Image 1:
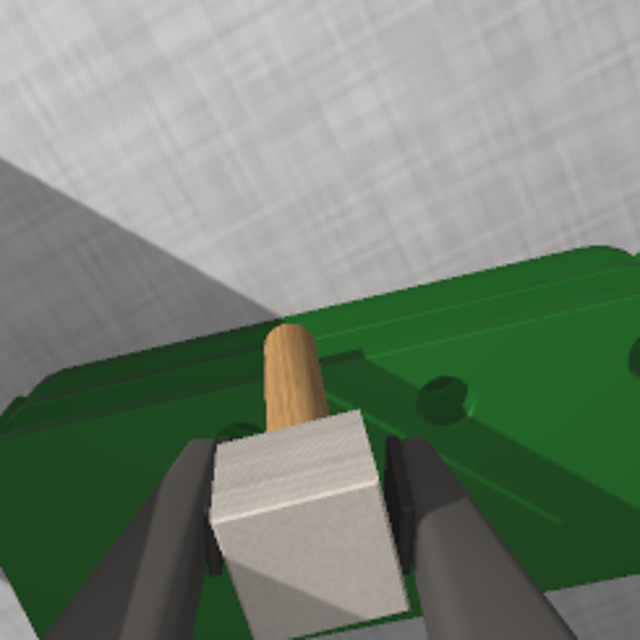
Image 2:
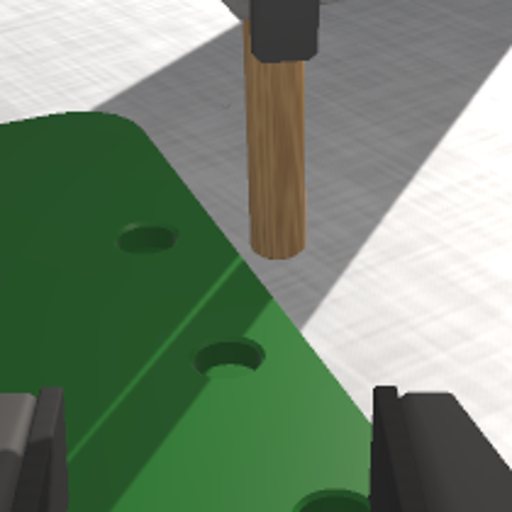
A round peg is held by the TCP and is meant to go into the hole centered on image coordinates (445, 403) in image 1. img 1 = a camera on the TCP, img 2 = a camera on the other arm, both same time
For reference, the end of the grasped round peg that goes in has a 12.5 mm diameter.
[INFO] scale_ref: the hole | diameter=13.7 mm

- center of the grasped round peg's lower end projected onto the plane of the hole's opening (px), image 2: (278, 252)
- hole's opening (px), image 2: (227, 356)
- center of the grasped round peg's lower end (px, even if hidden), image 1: (290, 346)
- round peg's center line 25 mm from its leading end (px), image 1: (294, 390)
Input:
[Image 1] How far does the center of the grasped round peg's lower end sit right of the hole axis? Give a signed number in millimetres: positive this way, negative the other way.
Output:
-35
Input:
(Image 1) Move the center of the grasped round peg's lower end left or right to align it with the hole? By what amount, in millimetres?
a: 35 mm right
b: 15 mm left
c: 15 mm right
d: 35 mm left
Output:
a
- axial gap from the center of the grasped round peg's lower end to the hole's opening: 2 mm
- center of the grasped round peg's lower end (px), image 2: (278, 246)
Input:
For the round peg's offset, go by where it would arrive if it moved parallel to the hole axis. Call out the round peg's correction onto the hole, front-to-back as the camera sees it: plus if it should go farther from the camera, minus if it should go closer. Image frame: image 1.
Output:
+24 mm
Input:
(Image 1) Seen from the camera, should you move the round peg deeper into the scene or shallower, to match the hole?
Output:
Deeper
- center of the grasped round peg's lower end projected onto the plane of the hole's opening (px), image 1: (290, 344)
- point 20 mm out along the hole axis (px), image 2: (222, 272)
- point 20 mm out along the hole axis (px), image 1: (460, 441)
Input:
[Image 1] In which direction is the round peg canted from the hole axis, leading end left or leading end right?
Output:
left
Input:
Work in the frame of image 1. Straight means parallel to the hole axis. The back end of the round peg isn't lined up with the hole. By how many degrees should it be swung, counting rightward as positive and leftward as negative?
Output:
-4°
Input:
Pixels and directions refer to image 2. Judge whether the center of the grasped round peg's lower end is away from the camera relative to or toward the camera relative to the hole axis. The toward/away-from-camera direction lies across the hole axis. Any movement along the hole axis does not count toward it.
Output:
away
